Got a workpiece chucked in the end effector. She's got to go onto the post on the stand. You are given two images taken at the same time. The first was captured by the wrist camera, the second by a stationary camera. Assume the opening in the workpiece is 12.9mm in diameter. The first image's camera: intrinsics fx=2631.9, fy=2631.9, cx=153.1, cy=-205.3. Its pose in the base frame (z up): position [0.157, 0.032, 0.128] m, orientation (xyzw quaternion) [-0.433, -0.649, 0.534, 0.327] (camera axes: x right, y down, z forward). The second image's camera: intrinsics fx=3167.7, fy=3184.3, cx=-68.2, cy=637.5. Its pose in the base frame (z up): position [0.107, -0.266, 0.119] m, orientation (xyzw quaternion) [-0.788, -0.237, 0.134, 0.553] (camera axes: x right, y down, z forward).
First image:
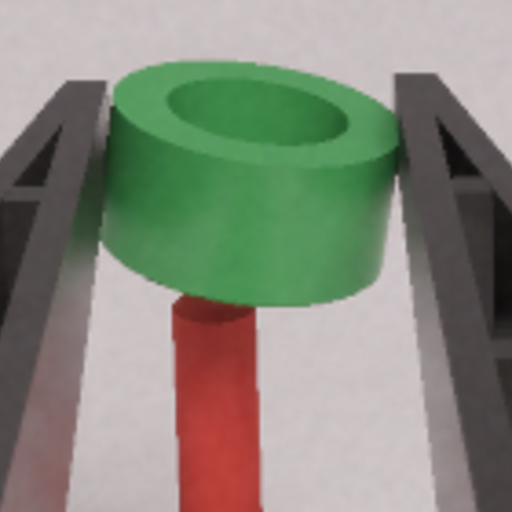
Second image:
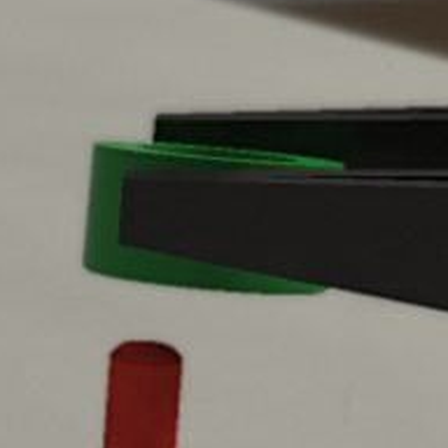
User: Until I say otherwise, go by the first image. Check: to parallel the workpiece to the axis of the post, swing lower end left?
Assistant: No
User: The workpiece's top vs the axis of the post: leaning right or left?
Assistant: Right
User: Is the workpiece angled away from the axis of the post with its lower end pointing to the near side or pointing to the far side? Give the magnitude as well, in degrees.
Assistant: Far side, 1 degree
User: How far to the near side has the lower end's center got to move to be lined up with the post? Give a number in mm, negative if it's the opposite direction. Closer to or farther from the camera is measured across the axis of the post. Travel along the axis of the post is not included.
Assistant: -4.2
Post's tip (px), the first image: (213, 296)
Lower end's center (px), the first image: (238, 246)
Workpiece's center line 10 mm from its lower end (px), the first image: (257, 113)
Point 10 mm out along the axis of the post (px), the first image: (208, 166)
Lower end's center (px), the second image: (205, 280)
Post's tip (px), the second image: (147, 347)
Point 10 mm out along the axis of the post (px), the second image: (156, 227)
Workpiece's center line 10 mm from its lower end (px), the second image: (217, 156)
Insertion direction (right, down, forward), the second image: [-0.05, 0.93, 0.35]
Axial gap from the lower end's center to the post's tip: 5.5 mm
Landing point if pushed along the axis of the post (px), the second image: (199, 345)
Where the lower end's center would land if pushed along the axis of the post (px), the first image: (241, 319)
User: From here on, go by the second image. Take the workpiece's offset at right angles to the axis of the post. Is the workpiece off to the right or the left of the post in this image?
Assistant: The right
